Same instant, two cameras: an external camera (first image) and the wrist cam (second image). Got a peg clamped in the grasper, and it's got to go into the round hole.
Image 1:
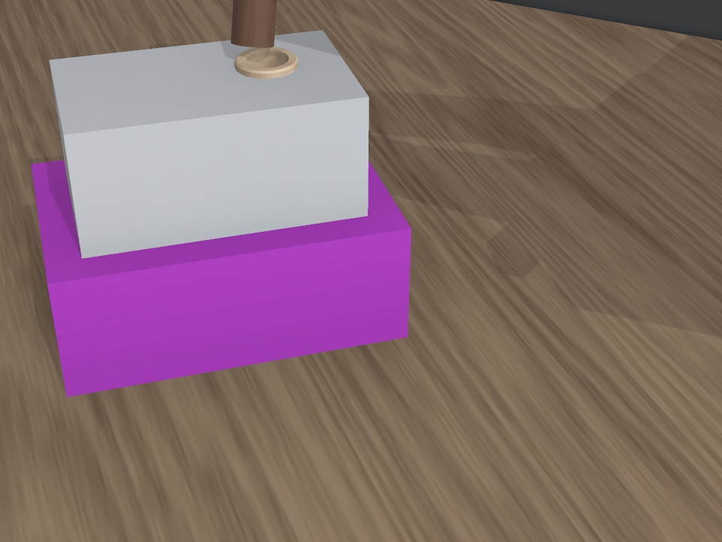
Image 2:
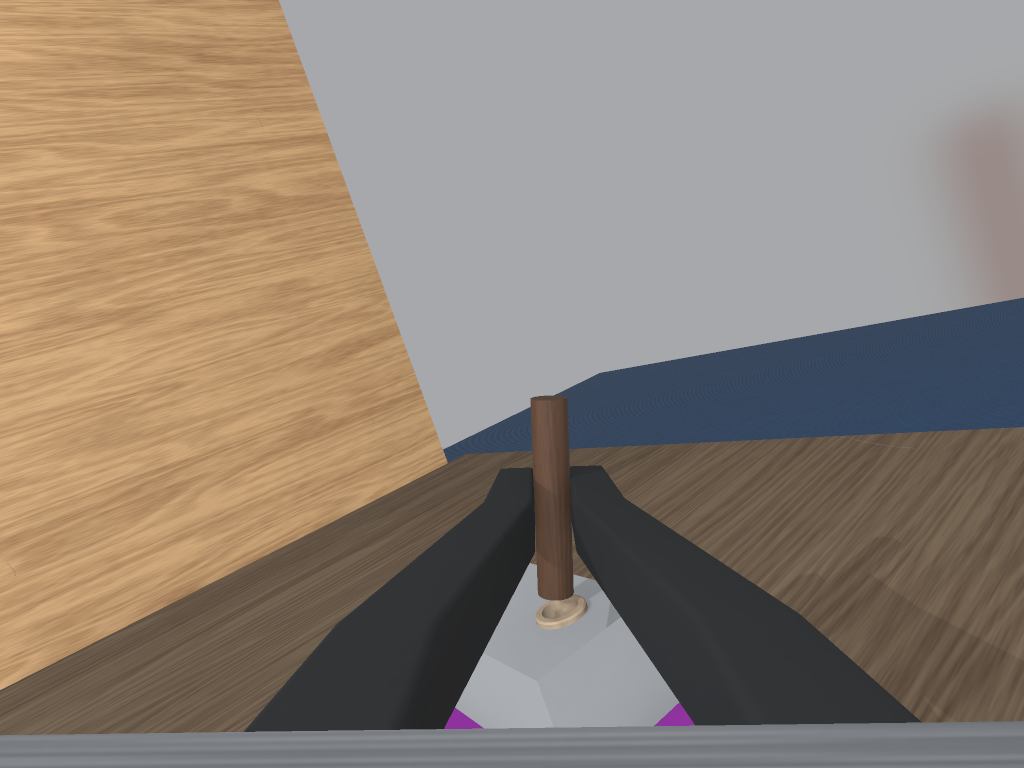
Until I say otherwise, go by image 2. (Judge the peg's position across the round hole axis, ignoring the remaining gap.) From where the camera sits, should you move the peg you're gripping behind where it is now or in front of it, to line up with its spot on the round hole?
In front
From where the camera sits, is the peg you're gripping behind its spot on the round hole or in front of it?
Behind
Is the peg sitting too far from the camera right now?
Yes
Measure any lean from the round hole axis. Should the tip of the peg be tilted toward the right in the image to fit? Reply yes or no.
yes
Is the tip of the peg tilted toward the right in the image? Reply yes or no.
no
